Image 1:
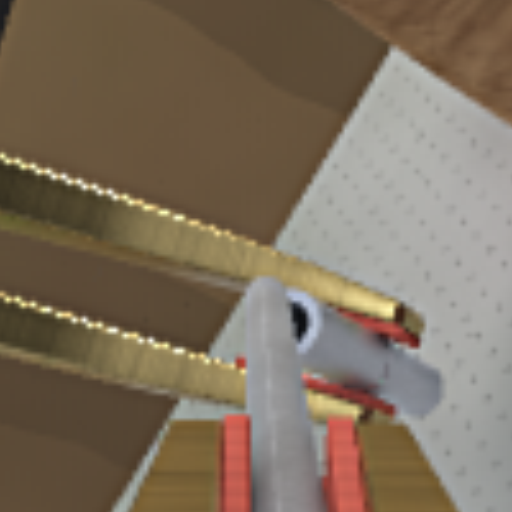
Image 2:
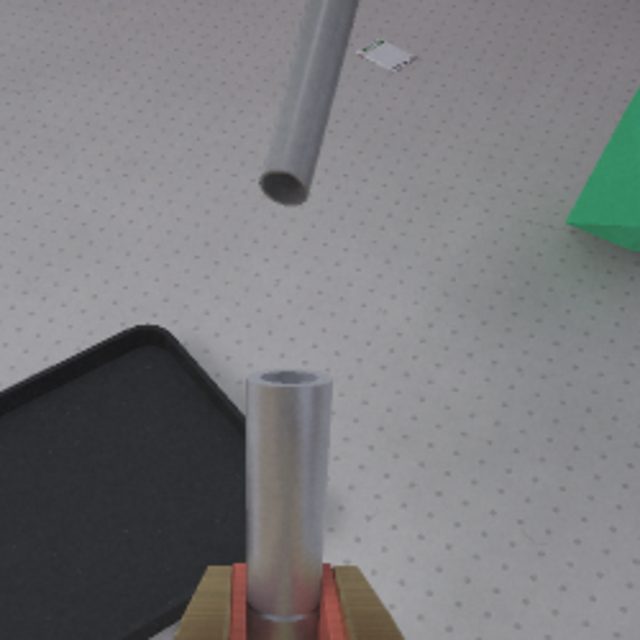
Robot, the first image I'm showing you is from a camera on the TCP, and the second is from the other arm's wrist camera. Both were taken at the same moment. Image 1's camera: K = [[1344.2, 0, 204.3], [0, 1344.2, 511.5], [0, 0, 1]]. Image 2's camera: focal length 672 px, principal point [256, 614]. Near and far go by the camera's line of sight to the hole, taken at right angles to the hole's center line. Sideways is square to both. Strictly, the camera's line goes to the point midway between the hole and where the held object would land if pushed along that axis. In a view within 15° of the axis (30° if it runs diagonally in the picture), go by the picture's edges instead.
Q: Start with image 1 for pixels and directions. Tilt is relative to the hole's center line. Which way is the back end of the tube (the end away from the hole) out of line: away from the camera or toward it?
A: Toward it

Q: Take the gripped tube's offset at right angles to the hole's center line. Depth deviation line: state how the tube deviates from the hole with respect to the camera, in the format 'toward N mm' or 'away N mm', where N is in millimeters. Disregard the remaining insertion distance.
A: toward 5.3 mm

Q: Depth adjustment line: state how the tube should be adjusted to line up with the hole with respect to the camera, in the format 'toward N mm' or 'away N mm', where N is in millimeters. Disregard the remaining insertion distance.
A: away 5.3 mm

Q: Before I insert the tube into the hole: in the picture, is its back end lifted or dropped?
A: Dropped
